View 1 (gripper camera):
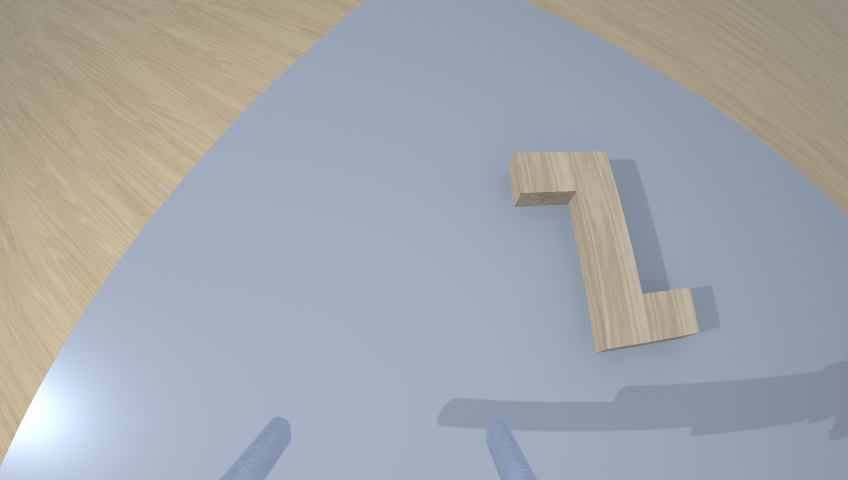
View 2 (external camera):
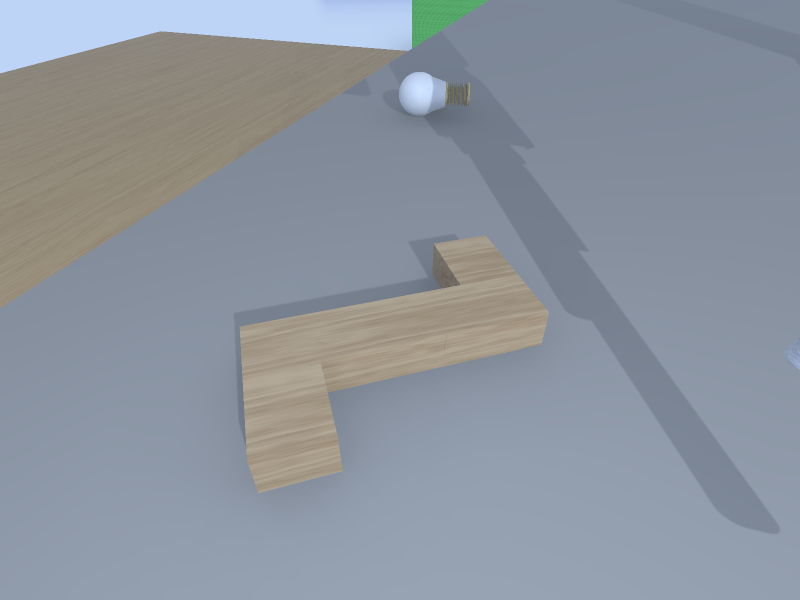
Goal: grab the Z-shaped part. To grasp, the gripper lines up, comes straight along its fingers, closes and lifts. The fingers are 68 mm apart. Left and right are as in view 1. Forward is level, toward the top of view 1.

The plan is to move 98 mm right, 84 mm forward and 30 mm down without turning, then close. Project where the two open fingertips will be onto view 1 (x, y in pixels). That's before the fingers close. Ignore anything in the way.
[534, 241] and [659, 241]

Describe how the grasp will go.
It's held firmly, and lifts cleanly.

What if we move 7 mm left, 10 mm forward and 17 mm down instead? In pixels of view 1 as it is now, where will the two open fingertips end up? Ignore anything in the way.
[287, 404] and [461, 407]

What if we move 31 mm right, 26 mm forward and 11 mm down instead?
[383, 365] and [560, 361]

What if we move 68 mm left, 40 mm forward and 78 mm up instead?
[6, 241] and [201, 242]

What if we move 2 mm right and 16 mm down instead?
[306, 430] and [484, 432]
